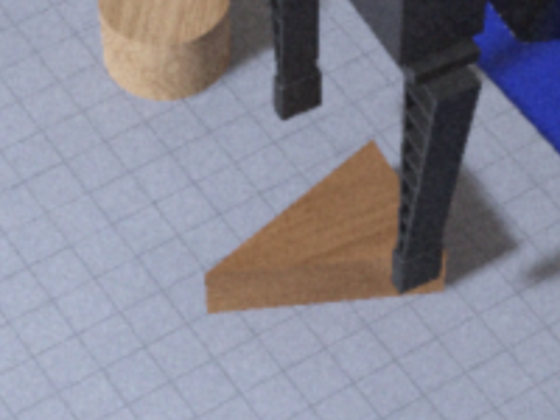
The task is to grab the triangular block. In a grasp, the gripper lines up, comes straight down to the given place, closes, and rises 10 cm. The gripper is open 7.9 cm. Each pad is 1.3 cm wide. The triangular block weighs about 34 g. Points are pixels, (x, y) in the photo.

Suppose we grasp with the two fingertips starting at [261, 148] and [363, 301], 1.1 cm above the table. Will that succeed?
Yes
